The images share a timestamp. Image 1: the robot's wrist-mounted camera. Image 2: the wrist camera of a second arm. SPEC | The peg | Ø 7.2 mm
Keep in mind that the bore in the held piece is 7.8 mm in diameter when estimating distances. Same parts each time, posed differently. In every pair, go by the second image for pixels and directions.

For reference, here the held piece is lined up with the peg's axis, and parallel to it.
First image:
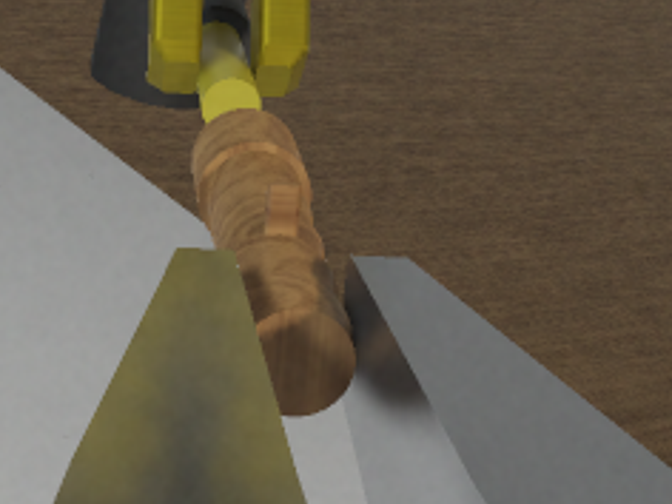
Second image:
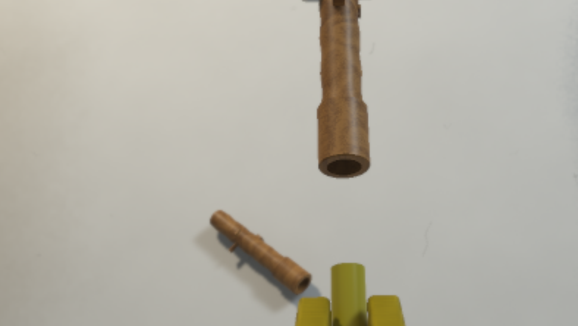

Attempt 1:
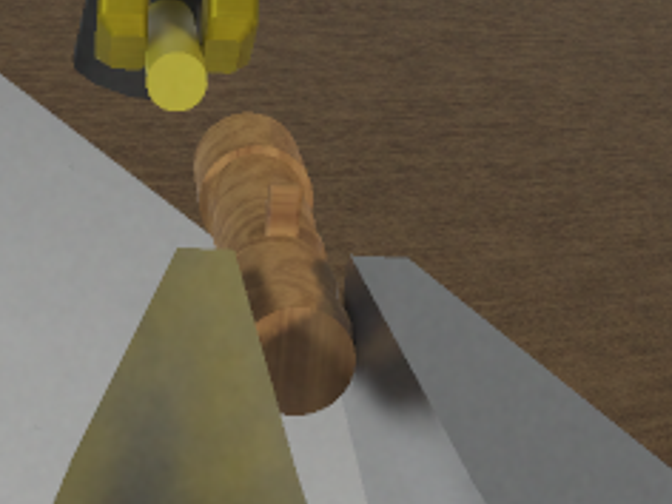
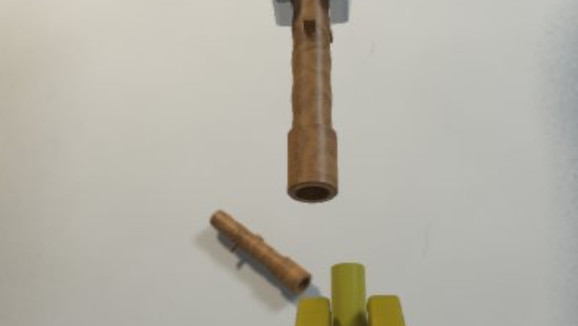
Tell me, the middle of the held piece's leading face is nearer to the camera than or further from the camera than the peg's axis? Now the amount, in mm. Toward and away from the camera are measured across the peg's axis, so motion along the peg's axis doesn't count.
Further, 4.5 mm
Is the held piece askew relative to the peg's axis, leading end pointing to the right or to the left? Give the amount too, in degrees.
Left, 0.3°
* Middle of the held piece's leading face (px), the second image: [312, 193]
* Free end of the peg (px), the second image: [347, 268]
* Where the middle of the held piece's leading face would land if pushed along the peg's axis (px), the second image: [313, 275]
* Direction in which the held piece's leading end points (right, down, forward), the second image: [0.01, 0.94, -0.35]
